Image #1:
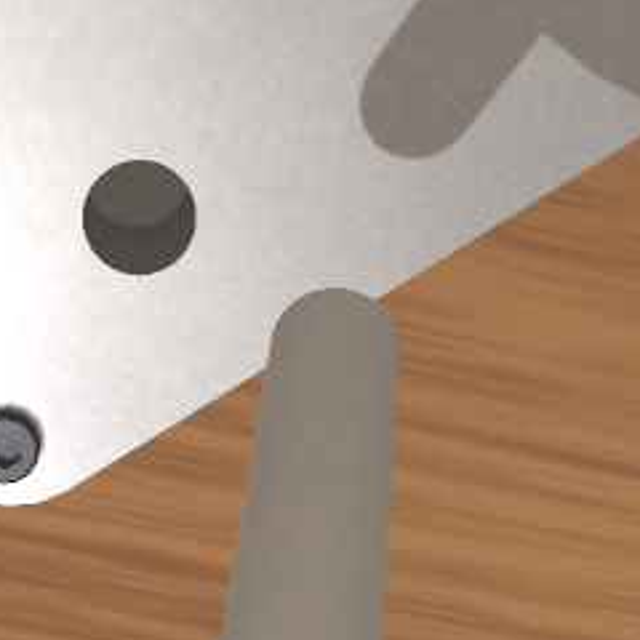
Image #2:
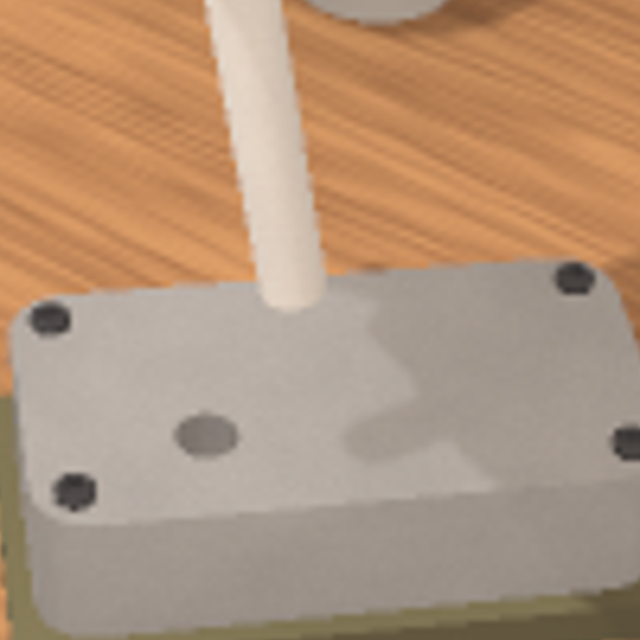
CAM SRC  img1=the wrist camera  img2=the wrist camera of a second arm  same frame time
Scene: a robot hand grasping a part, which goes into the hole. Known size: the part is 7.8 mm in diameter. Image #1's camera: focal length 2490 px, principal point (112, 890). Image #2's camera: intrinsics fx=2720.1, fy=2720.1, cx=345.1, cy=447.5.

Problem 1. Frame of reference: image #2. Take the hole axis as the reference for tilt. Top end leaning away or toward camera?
toward

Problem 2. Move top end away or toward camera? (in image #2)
away

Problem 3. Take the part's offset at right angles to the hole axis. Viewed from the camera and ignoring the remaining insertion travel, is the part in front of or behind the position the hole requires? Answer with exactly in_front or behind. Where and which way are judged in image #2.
in_front

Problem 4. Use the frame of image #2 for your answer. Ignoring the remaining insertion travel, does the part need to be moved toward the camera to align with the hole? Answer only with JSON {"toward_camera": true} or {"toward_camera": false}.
{"toward_camera": false}

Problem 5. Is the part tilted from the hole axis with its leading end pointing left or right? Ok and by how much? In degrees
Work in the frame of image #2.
Right, 9.1 deg

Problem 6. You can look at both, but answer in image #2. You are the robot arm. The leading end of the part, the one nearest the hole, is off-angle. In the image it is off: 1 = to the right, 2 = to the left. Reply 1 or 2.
1

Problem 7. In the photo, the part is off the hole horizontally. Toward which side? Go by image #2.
The right side

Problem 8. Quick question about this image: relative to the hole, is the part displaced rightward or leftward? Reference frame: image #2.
It's displaced rightward.
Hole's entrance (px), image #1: (139, 218)
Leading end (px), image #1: (334, 349)
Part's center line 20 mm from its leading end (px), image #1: (318, 490)
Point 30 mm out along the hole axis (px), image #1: (145, 328)
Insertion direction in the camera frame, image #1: [0.00, -0.46, 0.89]
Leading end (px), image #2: (293, 286)
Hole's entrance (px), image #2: (206, 435)
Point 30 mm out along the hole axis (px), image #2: (208, 249)
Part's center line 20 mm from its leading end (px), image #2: (270, 156)
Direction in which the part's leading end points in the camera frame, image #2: [0.11, 0.68, 0.73]
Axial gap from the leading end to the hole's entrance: 29.6 mm
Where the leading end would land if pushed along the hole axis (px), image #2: (286, 470)
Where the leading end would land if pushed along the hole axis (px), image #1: (300, 238)

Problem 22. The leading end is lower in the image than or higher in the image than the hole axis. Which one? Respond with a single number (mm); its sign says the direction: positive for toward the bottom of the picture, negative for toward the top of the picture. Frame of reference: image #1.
1.4

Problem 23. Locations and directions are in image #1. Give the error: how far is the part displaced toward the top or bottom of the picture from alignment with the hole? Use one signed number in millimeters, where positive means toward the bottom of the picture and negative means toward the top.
+1.4 mm
